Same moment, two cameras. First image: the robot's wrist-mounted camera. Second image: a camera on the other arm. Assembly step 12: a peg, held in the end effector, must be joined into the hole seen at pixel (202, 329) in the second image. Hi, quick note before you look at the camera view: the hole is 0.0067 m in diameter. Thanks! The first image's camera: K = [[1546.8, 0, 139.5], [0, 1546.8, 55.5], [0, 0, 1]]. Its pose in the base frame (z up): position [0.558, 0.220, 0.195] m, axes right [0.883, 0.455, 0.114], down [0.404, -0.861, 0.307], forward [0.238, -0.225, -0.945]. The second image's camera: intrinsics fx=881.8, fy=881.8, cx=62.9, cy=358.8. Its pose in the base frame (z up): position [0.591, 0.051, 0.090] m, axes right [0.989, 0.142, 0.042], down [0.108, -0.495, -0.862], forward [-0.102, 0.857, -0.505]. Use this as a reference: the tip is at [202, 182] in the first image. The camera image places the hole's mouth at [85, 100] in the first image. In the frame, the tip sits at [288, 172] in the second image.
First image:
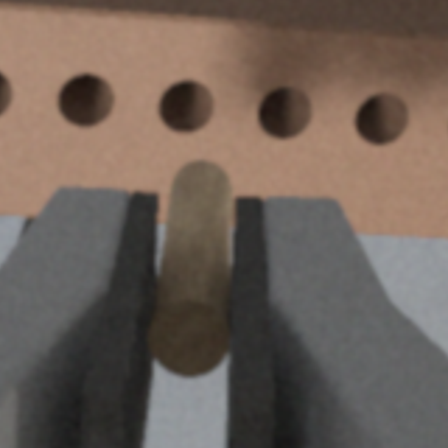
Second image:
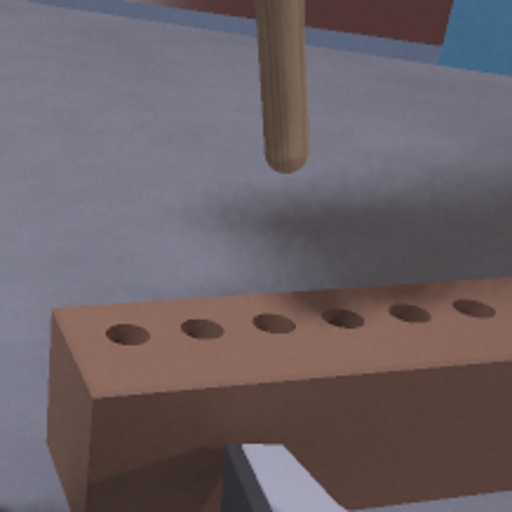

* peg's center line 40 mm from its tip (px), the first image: [190, 321]
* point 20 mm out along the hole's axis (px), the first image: [101, 164]
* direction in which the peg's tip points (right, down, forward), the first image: [0.06, -0.19, 0.98]
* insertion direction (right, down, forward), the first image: [-0.11, -0.31, 0.94]
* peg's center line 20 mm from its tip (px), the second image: [280, 24]
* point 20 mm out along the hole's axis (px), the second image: [219, 204]
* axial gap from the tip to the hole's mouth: 24.2 mm
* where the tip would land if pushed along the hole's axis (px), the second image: [261, 323]
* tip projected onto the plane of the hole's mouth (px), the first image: [170, 102]

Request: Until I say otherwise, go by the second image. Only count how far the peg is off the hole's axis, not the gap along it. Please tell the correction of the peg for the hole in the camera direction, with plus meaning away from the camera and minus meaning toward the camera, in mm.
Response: -4.8 mm

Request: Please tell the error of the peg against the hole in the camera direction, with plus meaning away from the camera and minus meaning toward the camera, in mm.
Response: +4.8 mm

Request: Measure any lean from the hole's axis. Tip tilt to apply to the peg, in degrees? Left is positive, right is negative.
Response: +12.4°

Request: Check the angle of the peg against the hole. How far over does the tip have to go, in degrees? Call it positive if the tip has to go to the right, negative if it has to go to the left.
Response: -12.4°

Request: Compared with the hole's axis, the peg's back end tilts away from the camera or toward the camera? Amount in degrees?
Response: away, 0.7°

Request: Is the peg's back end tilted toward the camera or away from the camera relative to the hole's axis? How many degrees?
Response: away, 0.7°
